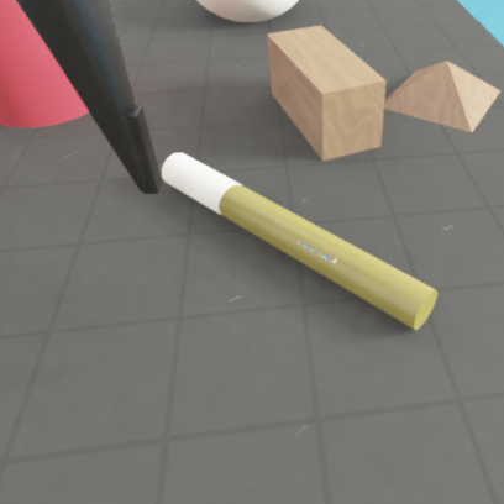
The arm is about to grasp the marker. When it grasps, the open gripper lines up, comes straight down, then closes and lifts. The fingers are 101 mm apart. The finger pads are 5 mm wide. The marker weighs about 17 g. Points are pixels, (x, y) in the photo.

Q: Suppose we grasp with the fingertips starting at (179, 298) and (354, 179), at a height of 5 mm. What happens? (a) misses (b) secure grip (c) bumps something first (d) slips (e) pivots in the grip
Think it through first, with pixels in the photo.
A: Way in: clear.
The fingers overlap it by 11 mm from their tips.
Width at the pads: 15 mm
Once gripped, the pads press on it head-on.
Weight: about 17 g
Center of mass: (281, 228), 2 mm horizontally from the middle of where it's gripped
The pads can hold that.
Answer: b
